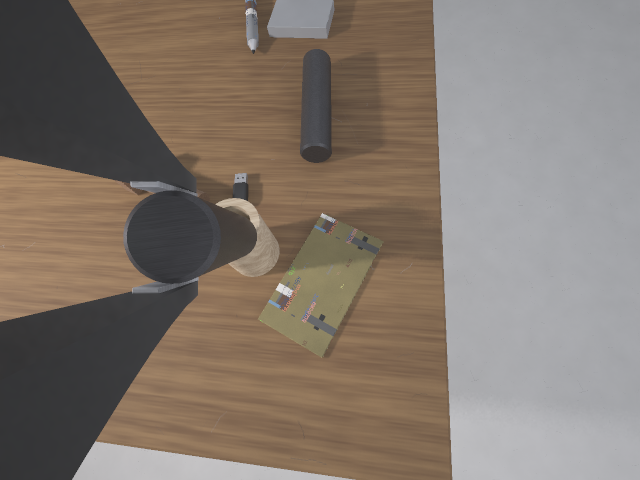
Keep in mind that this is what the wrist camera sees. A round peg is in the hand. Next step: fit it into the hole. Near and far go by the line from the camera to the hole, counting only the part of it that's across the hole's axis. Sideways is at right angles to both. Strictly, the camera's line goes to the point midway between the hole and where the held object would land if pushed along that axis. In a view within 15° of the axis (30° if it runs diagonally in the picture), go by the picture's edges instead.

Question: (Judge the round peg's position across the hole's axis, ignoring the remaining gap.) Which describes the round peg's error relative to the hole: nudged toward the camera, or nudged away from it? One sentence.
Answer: It's nudged toward the camera.
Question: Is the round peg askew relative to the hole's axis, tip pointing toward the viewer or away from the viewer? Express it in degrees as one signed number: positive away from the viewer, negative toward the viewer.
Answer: +25
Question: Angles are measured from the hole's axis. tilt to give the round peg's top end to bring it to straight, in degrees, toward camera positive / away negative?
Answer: -25°
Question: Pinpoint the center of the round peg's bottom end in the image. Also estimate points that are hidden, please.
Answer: (235,236)
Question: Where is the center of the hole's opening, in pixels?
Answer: (229,225)
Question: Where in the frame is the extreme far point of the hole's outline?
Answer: (217,211)
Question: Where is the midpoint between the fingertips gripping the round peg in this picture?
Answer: (187,237)
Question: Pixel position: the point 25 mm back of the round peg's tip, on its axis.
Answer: (228,236)
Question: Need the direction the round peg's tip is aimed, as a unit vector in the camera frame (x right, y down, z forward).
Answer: [-0.11, -0.01, 0.99]
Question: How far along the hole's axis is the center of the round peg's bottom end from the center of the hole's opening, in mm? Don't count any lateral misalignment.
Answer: 6 mm
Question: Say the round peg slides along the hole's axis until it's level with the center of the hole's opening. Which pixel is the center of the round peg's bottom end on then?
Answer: (238,239)
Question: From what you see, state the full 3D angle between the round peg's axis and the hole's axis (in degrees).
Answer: 26
